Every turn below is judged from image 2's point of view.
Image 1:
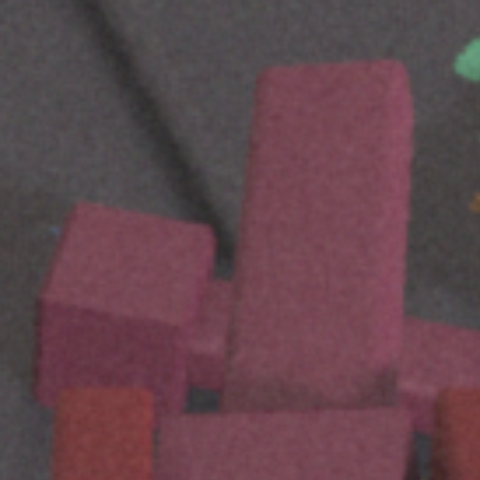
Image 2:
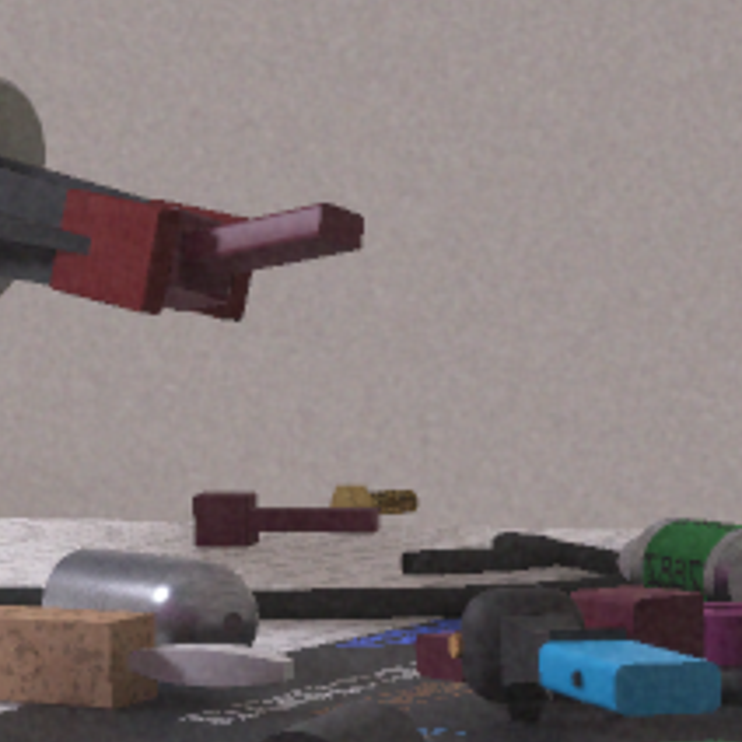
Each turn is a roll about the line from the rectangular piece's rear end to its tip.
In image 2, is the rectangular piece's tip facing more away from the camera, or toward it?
toward
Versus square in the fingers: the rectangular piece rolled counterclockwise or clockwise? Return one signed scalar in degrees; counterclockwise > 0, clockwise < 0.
-11
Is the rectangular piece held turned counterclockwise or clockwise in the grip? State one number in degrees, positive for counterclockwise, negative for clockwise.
-11
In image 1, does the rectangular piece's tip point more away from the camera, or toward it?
away
